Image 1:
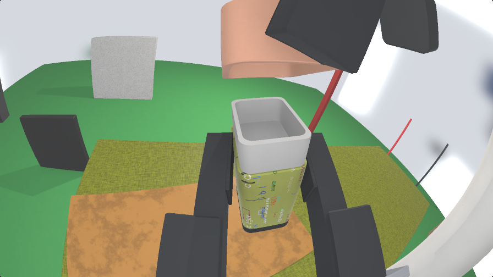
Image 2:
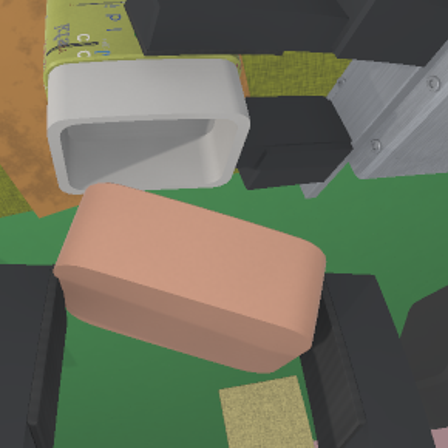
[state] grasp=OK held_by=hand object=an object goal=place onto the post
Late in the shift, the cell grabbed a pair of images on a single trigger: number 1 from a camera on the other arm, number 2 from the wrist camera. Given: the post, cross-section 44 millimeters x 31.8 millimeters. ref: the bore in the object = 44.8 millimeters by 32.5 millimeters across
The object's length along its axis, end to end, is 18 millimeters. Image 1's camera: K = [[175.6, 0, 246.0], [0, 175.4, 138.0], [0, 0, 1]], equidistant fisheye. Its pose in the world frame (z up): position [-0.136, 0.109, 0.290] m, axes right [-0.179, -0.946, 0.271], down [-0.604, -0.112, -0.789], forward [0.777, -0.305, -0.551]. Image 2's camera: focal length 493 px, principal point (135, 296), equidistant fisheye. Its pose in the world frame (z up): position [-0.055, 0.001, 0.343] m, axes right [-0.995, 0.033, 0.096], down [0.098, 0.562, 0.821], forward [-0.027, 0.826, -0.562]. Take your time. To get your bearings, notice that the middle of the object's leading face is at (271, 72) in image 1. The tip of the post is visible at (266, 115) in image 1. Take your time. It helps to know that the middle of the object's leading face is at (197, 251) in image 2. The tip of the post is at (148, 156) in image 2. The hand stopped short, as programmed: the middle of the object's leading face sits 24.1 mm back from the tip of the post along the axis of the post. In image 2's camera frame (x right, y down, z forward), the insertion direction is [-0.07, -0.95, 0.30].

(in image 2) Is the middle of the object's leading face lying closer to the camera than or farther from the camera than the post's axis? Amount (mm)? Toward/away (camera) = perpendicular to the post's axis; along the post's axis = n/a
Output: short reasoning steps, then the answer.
Image 2: leading end at (197, 251), post at (148, 156)
Image 1: leading end at (271, 72), post at (266, 115)
Let g be the gap along the axis, d the offset away from image 2's camera, and s the offset to the right in image 2
s ≈ 8.5 mm
In image 2 it looks 21.2 mm out along the axis: 0.84 g + 0.55 d - 0.02 s = 21.2
In image 1 it looks 1.4 mm across the axis (right is positive): -0.91 d + 0.4 s = 1.4
Solving: g = 24.0 mm, d = 2.2 mm
Final answer: Farther, 2.2 mm
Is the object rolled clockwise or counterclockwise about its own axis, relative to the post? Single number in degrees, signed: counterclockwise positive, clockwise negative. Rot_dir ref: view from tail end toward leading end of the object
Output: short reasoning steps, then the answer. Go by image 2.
Across its leading end, its midline runs from (88, 220) to (305, 284)
Matched to the post, that would run from (88, 220) to (305, 284)
So it's rolled about 0°
Final answer: 0
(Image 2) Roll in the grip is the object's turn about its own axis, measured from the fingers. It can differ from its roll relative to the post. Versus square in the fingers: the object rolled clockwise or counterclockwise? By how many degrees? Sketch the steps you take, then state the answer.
Across its leading end, its midline runs from (88, 220) to (305, 284)
Square in the fingers, that would run from (88, 220) to (305, 284)
So it's rolled about 0°
Final answer: 0°
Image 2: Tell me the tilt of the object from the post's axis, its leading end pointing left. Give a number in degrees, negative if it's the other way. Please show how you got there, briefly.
Leading end at (197, 251)
10 mm back along its center line: (185, 293)
If it were straight, that would be at (203, 295)
The difference has a component of 17.2 px left
At about 4.79 px/mm, that's 17.2 / 4.79 = 3.6 mm
Its tail end leans asin(3.6 / 10) = 21° that way, so its leading end points right
Final answer: -21
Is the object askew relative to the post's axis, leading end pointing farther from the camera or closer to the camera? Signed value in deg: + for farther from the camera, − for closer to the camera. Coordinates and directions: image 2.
5
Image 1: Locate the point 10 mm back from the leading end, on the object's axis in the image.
(269, 47)
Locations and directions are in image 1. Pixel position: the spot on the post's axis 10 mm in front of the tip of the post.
(267, 96)
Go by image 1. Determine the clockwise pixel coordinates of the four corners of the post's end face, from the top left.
(230, 100), (282, 96), (315, 137), (239, 146)
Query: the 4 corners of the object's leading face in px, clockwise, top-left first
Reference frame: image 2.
(82, 173), (338, 249), (280, 310), (93, 254)
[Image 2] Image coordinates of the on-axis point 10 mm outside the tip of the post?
(151, 193)
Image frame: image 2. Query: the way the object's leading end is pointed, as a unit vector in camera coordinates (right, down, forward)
[0.29, -0.90, 0.32]
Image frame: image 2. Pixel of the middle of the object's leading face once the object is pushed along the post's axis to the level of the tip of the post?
(184, 157)
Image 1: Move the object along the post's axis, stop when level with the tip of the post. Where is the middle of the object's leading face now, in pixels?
(268, 124)
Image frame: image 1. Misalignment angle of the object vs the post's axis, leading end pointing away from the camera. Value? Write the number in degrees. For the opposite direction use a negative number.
-21
